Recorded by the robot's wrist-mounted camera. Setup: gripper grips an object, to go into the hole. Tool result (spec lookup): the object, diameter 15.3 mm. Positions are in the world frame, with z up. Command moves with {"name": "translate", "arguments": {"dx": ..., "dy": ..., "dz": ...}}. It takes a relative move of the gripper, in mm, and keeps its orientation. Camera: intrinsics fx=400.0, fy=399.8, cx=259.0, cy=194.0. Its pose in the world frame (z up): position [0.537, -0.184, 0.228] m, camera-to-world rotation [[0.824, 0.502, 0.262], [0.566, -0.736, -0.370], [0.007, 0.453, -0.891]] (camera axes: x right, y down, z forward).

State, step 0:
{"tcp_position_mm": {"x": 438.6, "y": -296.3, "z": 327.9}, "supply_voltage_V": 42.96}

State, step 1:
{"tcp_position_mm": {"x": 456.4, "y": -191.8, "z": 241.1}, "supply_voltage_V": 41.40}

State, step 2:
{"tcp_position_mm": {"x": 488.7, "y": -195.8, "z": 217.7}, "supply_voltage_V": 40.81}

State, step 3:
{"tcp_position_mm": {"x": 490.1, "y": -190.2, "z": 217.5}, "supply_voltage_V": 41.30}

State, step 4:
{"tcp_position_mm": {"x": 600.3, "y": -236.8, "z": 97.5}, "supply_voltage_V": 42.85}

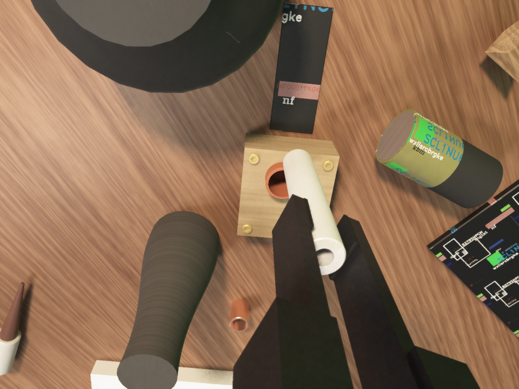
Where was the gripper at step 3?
{"x": 490.1, "y": -190.2, "z": 217.5}
